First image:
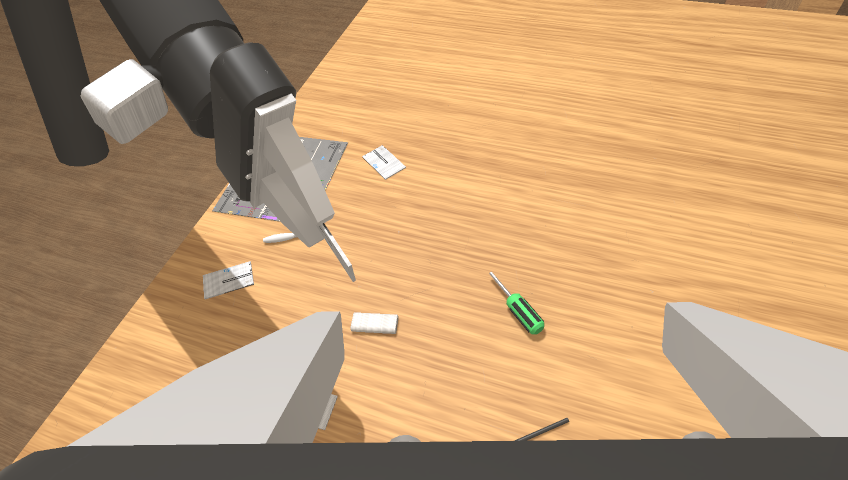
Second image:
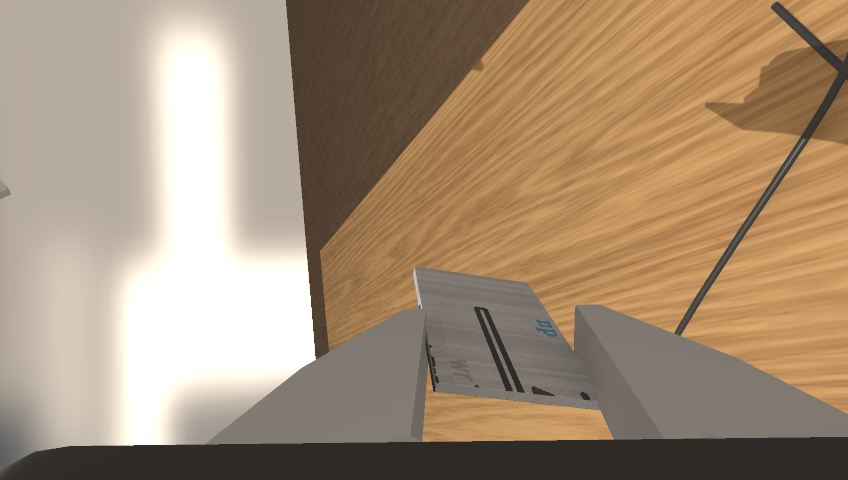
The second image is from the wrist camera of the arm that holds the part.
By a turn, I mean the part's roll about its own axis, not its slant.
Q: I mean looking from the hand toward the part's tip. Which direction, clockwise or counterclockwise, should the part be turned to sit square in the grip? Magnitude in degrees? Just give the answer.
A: 14° counterclockwise
